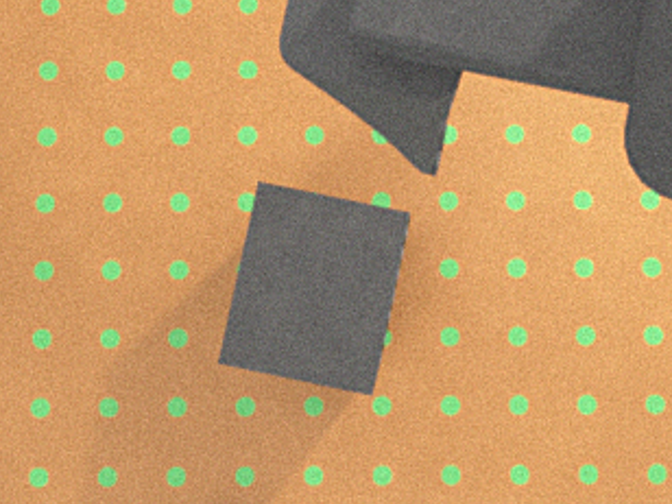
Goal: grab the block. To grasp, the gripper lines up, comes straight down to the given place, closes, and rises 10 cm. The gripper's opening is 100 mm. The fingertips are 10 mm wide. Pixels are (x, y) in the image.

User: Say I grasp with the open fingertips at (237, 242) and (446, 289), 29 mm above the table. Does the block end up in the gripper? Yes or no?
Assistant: Yes
